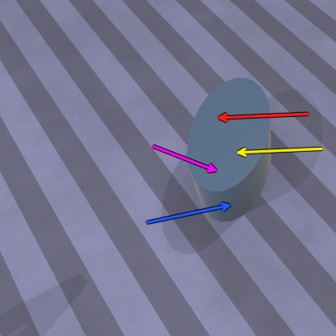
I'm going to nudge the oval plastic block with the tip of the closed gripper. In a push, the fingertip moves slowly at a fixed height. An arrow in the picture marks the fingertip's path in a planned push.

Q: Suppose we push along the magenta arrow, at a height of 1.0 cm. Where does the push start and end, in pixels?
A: From (153, 146) to (215, 170)

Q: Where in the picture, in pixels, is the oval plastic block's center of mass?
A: (232, 149)

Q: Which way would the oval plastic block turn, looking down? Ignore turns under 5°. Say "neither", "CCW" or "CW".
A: CCW
